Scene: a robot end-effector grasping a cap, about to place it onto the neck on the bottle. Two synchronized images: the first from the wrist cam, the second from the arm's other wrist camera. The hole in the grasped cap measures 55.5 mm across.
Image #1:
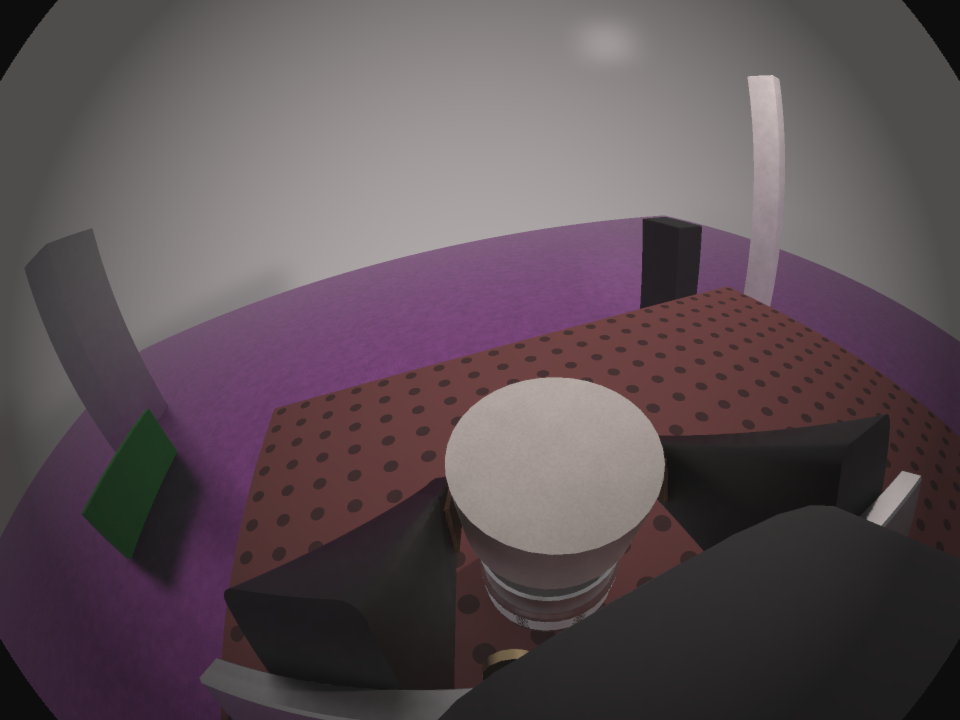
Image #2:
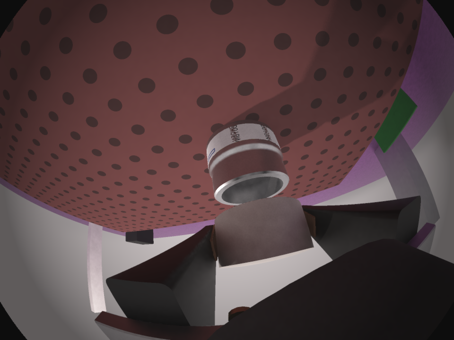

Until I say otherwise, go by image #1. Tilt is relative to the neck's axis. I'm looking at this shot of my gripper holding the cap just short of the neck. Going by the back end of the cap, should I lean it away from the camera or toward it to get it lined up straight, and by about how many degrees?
Away from the camera, 5.0°

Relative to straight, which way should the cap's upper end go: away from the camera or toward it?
Its upper end should go away from the camera.
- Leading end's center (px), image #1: (550, 504)
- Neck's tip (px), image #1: (550, 531)
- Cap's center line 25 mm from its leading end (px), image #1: (555, 459)
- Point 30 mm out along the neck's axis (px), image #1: (550, 483)
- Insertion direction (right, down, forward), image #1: [0.14, 0.84, 0.52]
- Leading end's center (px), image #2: (258, 217)
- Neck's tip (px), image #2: (252, 192)
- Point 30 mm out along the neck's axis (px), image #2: (262, 234)
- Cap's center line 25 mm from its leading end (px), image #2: (265, 253)
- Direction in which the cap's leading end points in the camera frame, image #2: [-0.12, -0.80, 0.59]
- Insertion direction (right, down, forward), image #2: [-0.15, -0.85, 0.51]
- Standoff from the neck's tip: 18.1 mm
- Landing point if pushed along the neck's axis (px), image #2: (252, 192)
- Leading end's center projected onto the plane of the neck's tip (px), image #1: (550, 531)
